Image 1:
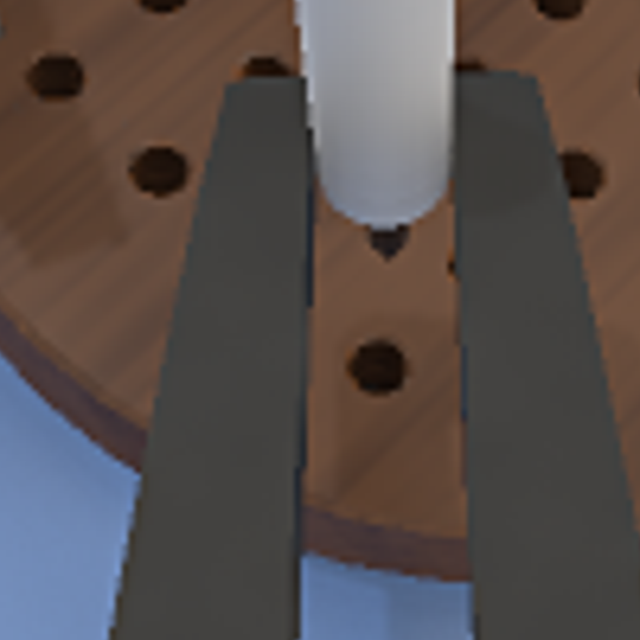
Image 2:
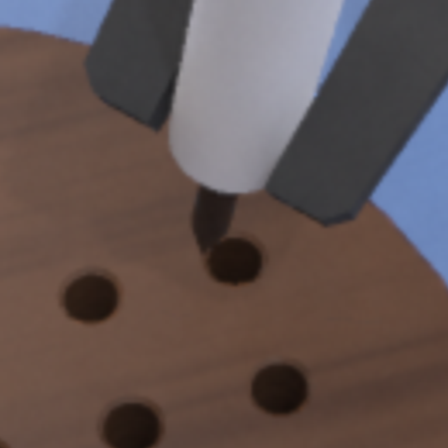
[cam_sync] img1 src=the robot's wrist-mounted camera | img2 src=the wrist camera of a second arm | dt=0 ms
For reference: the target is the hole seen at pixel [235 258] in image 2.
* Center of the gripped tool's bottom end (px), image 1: x=389, y=258
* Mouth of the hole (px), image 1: x=379, y=365
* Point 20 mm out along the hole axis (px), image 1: x=402, y=279
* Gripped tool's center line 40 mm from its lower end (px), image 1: x=377, y=50
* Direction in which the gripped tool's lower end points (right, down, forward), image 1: [0.02, 0.41, 0.91]
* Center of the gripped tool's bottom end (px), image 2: x=202, y=251
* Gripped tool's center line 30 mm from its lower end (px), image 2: x=249, y=71
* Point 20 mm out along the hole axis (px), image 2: x=237, y=145
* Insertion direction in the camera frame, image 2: [0.03, 0.47, 0.88]
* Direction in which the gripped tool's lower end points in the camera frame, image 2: [-0.10, 0.44, 0.89]
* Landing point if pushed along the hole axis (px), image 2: x=203, y=306
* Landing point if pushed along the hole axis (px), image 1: x=378, y=304

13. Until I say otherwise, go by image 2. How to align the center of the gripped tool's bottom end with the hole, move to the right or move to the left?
Right

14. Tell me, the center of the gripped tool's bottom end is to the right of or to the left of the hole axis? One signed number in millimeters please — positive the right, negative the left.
-3.0

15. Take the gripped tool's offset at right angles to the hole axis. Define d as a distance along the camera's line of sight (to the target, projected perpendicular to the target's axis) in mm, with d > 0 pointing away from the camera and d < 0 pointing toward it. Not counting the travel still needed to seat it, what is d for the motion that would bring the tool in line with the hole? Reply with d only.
5.4

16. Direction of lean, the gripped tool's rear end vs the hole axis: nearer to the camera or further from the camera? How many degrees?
Nearer, 2°

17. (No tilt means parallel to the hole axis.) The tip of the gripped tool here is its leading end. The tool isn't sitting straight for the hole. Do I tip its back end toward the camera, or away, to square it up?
Away

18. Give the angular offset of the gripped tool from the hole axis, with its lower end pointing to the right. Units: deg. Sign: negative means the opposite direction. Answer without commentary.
-7

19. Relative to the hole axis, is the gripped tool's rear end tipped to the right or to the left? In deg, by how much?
Right, 7°
